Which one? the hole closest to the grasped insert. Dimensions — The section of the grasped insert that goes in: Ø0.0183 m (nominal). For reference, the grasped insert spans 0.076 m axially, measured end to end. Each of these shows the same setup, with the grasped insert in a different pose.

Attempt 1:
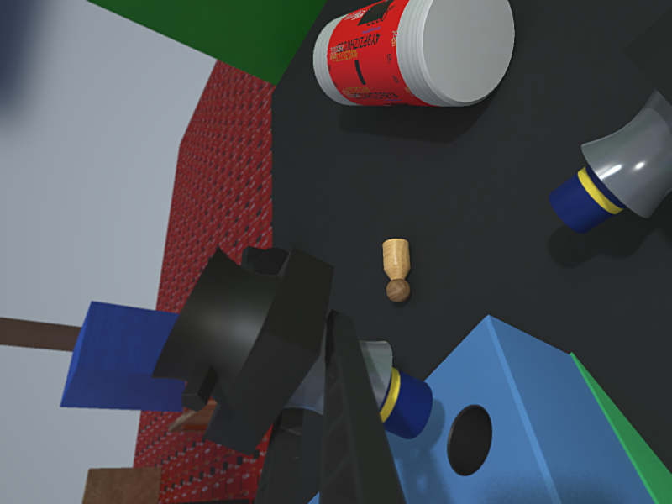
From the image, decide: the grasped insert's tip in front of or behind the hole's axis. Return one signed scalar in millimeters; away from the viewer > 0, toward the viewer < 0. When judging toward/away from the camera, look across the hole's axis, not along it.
2

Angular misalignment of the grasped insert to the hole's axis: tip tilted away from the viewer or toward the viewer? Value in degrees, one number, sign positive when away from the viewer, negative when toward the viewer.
-2

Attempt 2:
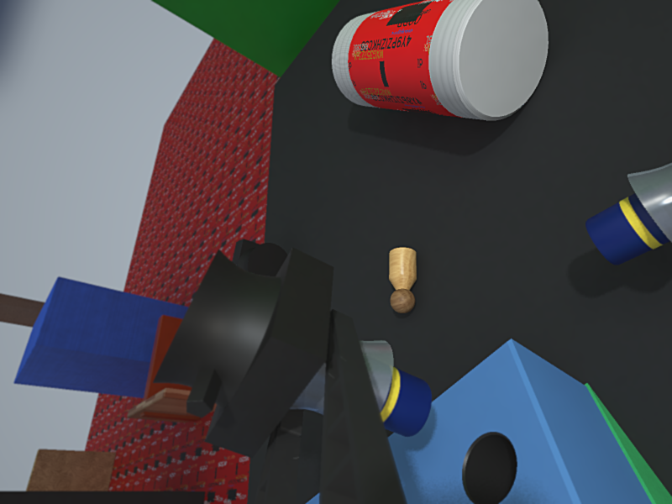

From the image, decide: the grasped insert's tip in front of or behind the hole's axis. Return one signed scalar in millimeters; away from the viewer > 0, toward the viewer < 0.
12

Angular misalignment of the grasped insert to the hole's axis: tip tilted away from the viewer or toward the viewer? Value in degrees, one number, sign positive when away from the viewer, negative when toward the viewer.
-3

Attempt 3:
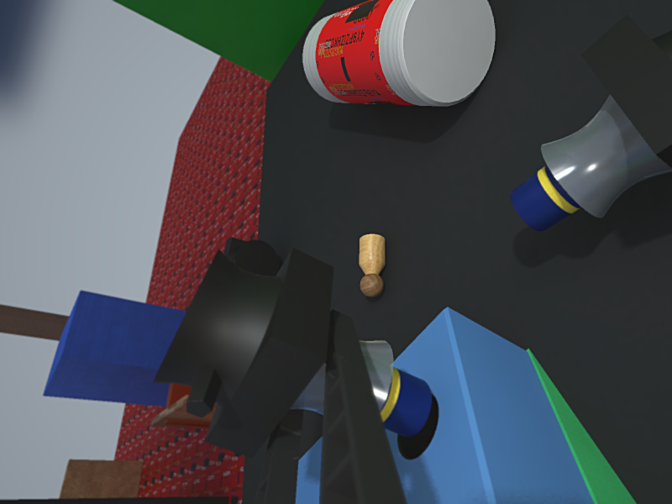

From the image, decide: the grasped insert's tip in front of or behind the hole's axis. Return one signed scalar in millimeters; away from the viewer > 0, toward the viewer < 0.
-3

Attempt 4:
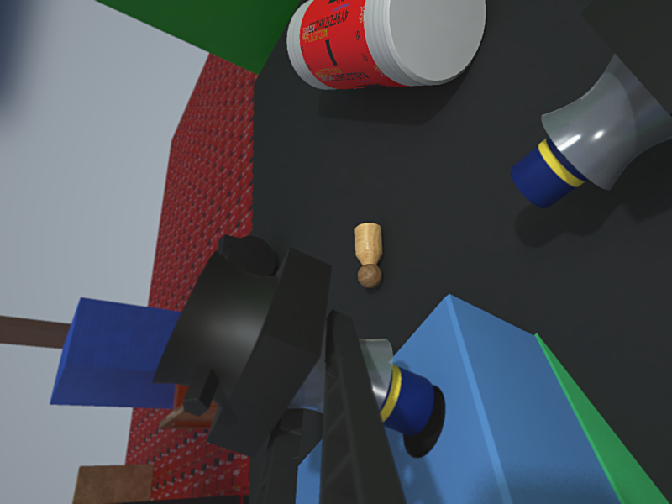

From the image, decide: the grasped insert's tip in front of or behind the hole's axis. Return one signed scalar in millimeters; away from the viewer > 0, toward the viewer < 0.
4

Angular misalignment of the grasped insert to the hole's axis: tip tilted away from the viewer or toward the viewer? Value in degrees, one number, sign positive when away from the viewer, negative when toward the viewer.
-3

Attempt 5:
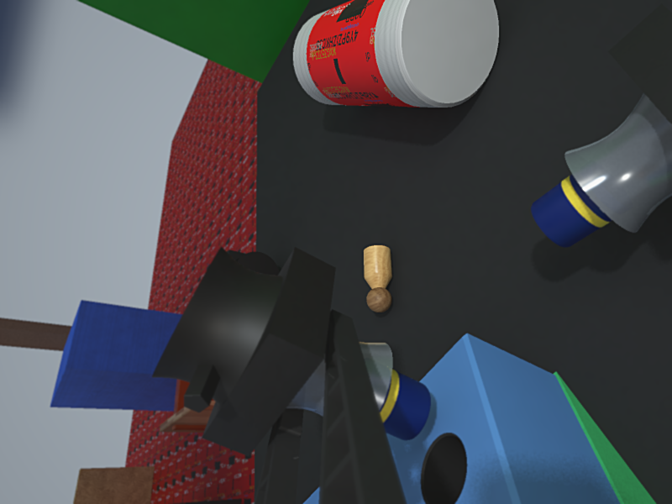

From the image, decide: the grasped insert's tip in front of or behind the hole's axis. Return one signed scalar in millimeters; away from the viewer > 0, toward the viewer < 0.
9

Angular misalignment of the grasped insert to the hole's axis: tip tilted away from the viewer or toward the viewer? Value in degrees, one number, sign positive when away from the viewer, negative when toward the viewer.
-1
